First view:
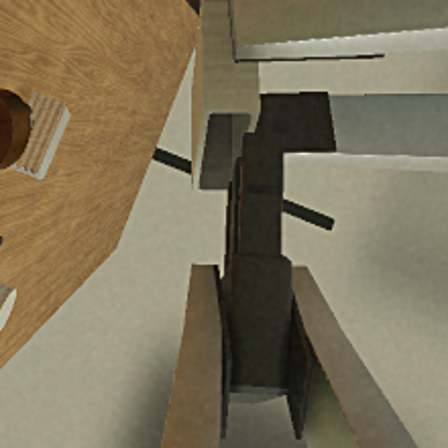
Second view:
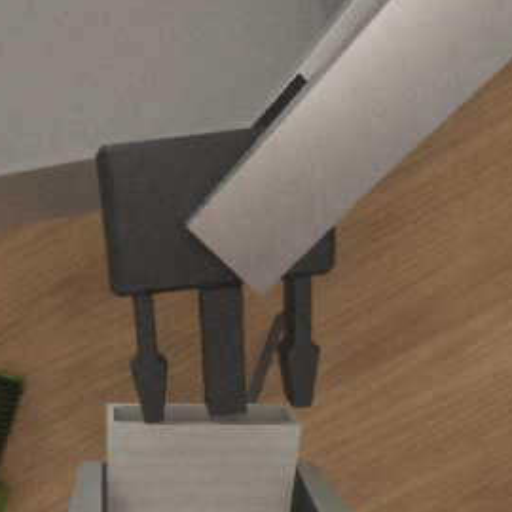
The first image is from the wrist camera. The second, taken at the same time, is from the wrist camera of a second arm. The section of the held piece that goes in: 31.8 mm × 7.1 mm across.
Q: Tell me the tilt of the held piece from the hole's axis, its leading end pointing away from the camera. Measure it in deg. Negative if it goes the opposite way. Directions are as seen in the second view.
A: -2

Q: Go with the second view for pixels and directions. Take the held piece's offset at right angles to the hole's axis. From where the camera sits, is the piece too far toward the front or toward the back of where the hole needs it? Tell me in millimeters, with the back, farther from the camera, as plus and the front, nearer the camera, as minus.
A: -5 mm

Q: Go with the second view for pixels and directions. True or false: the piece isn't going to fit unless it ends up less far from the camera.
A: False

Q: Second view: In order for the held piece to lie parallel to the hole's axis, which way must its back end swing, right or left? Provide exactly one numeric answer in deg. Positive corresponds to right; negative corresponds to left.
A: 7

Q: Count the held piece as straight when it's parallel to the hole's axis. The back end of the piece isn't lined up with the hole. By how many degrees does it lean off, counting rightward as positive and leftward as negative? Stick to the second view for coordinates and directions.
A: -7°

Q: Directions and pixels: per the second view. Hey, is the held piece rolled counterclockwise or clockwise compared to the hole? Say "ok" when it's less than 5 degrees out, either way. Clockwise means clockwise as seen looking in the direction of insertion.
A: ok

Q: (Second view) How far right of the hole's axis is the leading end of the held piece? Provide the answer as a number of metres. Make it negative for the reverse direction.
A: 0.004
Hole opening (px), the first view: (222, 155)
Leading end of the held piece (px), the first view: (253, 162)
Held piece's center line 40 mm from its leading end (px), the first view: (245, 374)
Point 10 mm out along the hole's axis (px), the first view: (223, 201)
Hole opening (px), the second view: (200, 413)
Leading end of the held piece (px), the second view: (225, 408)
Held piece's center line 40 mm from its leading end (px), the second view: (213, 163)
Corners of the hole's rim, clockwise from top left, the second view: (113, 406), (283, 406), (293, 422), (113, 422)
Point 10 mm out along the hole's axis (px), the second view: (203, 362)
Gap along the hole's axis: 0.003 m
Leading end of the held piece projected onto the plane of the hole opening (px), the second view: (223, 425)
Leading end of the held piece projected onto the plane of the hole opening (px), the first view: (252, 147)
